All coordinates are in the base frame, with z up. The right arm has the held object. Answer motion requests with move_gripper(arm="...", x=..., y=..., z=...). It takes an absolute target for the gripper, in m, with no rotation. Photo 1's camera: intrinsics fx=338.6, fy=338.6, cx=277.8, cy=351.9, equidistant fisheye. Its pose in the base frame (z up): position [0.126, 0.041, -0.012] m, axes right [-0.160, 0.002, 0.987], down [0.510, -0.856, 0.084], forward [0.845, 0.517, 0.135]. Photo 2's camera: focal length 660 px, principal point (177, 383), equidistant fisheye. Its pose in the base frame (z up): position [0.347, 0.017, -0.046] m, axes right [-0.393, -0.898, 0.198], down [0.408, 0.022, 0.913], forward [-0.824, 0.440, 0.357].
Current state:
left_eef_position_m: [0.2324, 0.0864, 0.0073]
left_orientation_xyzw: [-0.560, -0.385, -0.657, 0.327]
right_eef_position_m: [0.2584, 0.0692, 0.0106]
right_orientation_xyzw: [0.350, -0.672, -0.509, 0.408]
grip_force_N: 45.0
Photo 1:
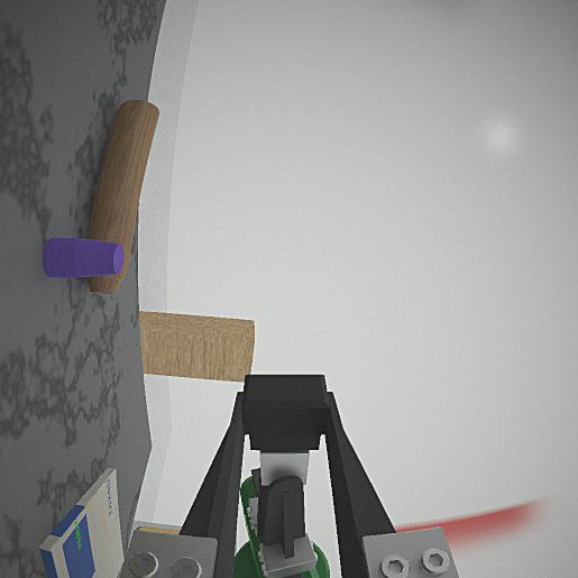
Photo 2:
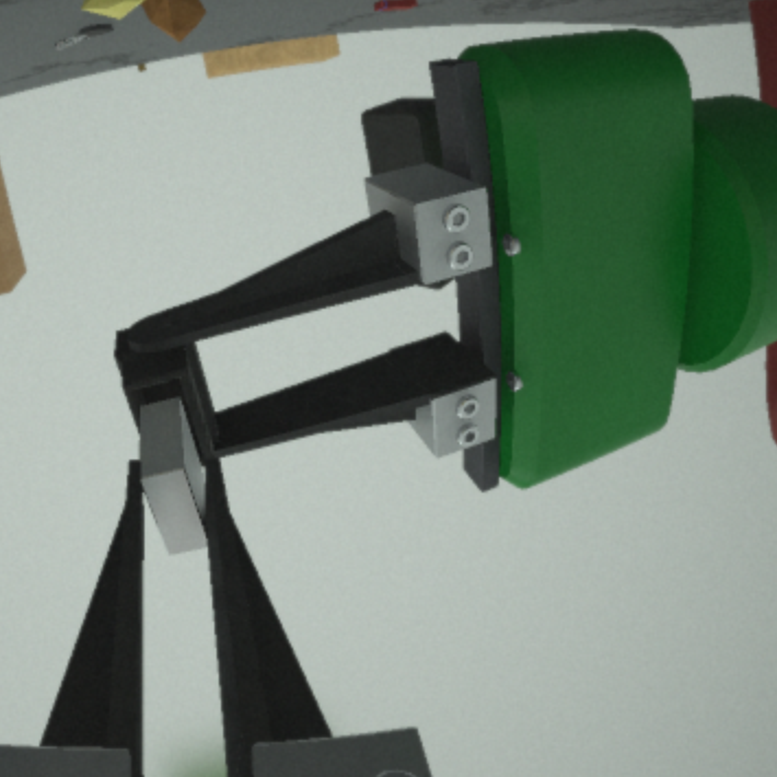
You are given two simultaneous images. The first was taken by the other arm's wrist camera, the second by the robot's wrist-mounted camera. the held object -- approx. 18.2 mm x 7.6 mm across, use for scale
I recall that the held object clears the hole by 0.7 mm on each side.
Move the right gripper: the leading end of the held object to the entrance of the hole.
move_gripper(arm="right", x=0.2546, y=0.0713, z=0.0099)
